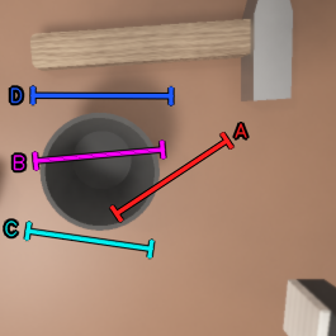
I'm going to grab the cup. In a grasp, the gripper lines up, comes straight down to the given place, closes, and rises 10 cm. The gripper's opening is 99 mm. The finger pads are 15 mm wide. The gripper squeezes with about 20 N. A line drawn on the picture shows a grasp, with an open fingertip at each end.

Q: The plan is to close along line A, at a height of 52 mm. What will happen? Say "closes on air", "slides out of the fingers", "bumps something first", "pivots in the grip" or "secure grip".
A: bumps something first
